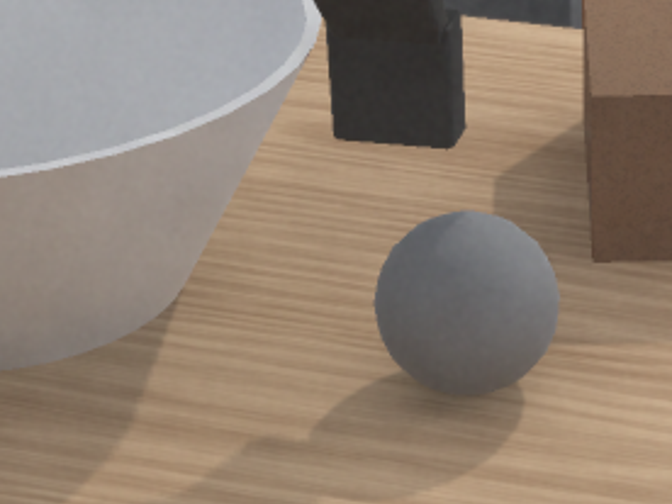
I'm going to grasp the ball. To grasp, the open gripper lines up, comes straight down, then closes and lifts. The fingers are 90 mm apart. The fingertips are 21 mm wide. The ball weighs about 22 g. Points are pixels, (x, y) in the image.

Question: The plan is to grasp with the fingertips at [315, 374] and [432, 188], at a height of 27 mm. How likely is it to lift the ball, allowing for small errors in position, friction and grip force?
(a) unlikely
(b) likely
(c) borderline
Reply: c
